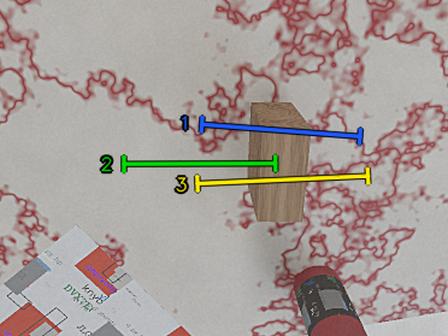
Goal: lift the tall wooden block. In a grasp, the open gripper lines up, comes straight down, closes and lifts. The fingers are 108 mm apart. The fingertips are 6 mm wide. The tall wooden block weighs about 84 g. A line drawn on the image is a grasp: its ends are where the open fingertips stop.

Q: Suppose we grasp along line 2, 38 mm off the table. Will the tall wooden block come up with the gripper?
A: No
